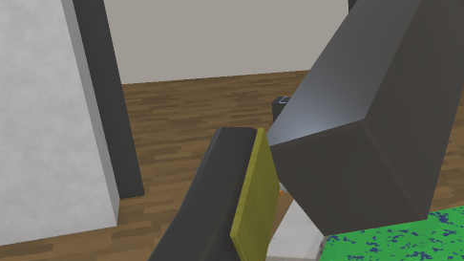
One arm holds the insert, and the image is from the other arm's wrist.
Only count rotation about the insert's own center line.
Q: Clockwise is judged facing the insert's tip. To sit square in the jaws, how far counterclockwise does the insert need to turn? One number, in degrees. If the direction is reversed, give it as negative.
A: -29
